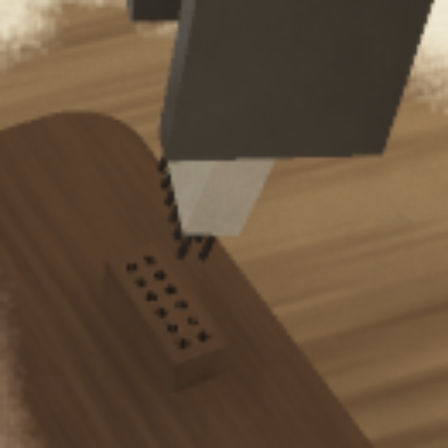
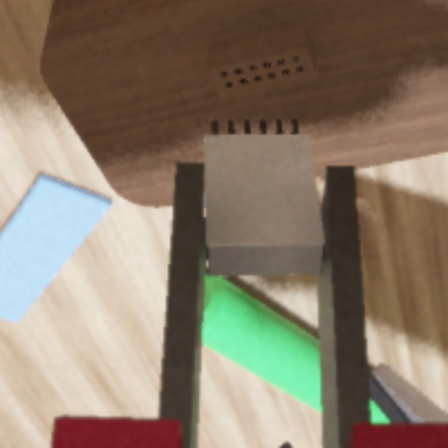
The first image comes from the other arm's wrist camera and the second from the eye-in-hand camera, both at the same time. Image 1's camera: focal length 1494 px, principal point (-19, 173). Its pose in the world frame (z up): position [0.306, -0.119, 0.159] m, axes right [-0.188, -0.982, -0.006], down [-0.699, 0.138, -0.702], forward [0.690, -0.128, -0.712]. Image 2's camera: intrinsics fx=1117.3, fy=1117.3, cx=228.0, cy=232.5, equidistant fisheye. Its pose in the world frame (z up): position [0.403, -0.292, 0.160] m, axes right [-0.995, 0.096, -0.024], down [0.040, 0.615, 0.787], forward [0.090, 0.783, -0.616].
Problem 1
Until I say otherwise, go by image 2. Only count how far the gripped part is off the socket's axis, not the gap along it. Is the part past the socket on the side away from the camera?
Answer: No
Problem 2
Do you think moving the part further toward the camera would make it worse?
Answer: Yes
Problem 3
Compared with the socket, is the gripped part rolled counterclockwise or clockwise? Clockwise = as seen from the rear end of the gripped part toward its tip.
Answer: Clockwise
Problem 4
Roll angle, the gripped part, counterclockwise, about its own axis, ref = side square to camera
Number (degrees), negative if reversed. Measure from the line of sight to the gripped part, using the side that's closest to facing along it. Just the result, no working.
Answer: -4.9
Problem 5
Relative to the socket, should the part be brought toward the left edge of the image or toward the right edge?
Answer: It should be brought toward the right edge.
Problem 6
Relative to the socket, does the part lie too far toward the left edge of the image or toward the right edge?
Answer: It lies too far toward the left edge.
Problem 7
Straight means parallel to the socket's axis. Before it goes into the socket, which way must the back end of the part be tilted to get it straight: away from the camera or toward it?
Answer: The back end must be tilted 11.0° away from the camera.
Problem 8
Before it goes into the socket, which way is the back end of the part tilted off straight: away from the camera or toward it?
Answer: The back end is tilted 11.0° toward the camera.
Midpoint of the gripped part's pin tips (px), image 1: (181, 212)
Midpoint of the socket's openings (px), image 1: (166, 300)
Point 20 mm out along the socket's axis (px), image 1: (181, 182)
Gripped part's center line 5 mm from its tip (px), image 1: (194, 183)
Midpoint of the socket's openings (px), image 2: (262, 72)
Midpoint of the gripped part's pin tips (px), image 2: (254, 128)
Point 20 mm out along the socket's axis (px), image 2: (262, 160)
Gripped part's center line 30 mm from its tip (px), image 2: (264, 253)
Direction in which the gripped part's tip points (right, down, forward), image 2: [-0.03, -0.65, 0.76]
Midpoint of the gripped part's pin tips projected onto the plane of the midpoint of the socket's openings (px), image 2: (255, 68)
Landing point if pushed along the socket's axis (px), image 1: (170, 292)
